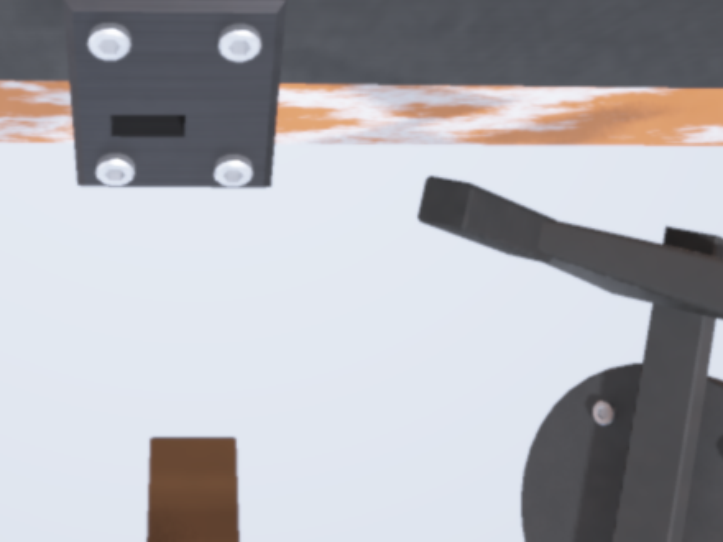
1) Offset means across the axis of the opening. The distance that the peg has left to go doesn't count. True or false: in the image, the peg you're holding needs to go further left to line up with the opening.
True
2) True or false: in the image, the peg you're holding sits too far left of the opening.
False
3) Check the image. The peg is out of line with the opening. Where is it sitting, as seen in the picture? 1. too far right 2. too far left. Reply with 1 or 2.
1
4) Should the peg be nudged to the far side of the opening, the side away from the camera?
Yes
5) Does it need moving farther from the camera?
Yes.
